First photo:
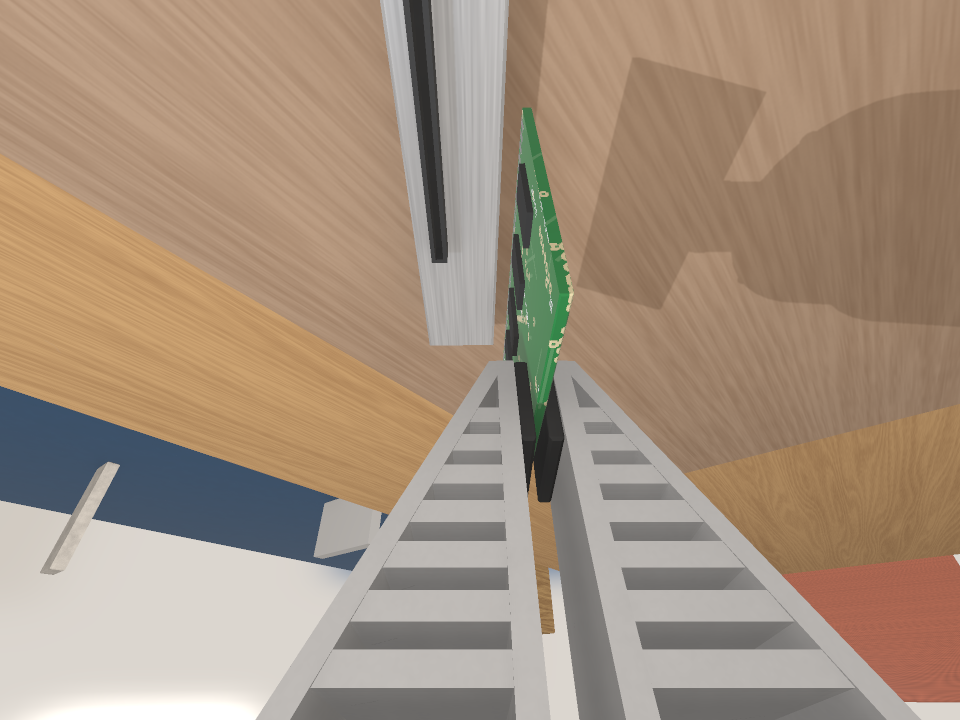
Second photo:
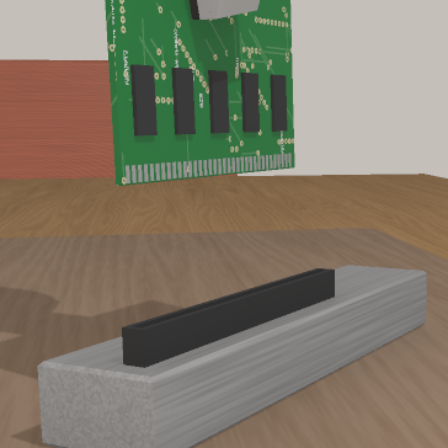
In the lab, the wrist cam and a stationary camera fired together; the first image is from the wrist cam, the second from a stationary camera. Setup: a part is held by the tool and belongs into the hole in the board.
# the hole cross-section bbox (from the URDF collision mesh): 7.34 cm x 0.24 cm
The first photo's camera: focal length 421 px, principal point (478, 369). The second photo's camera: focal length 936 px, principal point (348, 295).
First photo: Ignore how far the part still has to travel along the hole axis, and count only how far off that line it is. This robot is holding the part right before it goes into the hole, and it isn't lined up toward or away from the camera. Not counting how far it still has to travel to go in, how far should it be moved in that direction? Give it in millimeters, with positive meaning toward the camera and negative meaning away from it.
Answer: +21 mm
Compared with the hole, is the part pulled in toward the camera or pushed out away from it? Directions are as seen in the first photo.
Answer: Pushed out
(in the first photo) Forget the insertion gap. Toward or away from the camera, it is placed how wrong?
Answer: Too far away from the camera
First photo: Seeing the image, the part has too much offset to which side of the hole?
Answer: The right
